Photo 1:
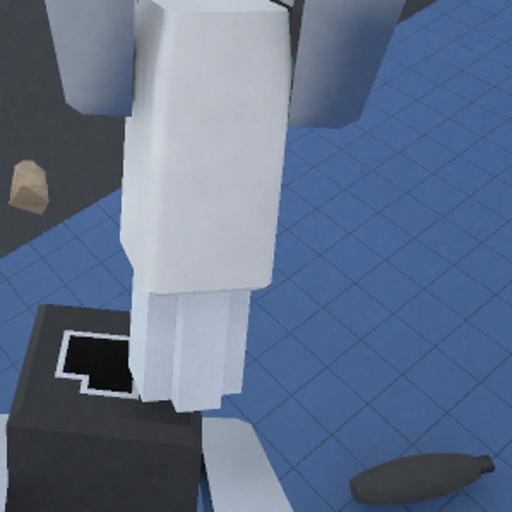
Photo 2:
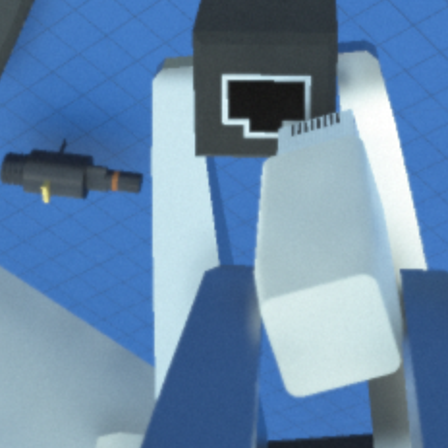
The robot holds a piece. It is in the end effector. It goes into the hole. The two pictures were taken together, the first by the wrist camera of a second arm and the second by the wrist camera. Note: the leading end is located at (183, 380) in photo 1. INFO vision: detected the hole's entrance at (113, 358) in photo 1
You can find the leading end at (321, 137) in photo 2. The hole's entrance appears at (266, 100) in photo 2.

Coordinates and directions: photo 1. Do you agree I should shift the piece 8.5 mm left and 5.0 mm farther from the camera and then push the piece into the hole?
Not yet. Swing the piece's rear end 6.4° closer to the camera, pivoting on its leading end. Twist it 17.3° clockwise, as seen from its rear end. Then make that move, and guide it straight in.
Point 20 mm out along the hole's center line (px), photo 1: (118, 218)
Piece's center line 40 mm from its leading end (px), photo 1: (207, 45)
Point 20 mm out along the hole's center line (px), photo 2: (259, 179)
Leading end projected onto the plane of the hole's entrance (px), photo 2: (321, 129)
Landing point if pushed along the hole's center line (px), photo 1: (182, 394)
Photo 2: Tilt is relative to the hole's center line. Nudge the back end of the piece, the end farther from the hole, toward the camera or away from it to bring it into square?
Away from it
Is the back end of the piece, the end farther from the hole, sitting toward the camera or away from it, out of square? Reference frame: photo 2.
Toward the camera
